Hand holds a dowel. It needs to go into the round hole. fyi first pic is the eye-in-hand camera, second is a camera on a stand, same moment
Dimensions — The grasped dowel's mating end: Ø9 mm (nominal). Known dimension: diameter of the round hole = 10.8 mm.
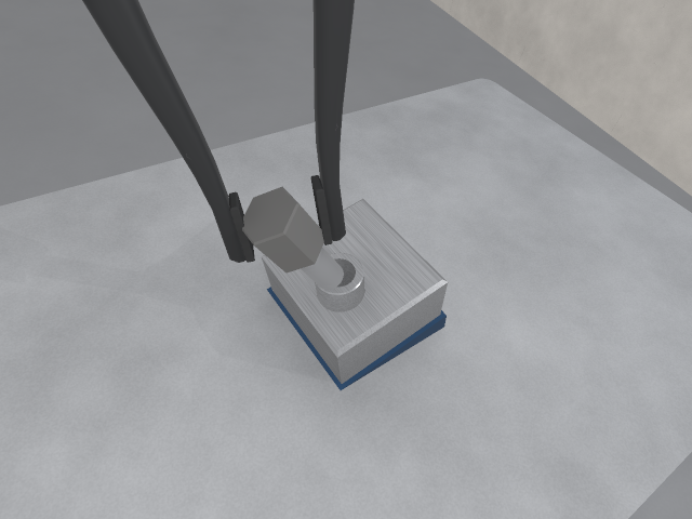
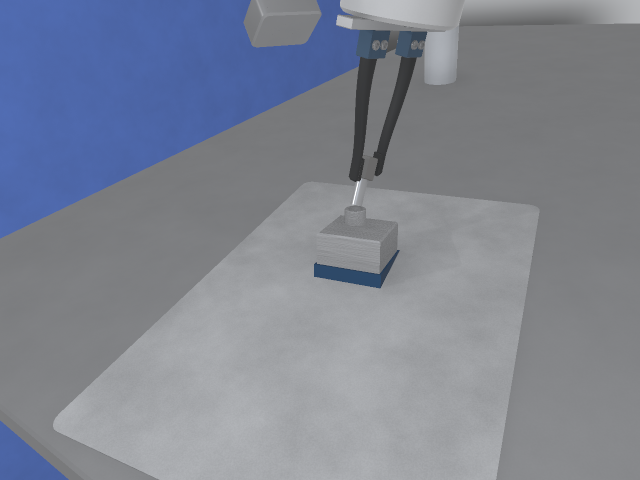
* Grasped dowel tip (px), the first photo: (330, 276)
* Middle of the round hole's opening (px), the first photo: (338, 272)
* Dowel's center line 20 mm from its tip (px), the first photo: (300, 247)
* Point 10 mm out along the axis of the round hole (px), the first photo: (336, 254)
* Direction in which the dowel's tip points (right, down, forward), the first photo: [0.39, 0.44, 0.81]
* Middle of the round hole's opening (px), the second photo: (355, 208)
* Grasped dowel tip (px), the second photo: (356, 205)
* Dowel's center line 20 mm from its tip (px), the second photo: (362, 179)
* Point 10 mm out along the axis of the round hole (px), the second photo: (355, 195)
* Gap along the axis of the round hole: 2 mm
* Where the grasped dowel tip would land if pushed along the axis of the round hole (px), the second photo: (356, 207)
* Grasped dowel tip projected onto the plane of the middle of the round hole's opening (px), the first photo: (330, 279)
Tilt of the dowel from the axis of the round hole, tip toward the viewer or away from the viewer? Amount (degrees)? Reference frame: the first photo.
Away, 4 degrees
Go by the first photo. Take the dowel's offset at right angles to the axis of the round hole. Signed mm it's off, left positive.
3 mm
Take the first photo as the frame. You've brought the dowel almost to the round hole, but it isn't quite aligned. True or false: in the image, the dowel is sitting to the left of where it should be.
True
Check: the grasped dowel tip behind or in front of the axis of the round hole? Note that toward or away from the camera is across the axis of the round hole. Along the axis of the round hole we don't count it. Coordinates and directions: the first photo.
In front
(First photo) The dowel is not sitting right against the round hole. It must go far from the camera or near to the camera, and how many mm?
Far from the camera, by 2 mm.
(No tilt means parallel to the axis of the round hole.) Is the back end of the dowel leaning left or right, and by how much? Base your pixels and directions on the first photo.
Left, 21°
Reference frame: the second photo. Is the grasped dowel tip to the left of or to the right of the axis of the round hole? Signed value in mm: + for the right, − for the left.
1
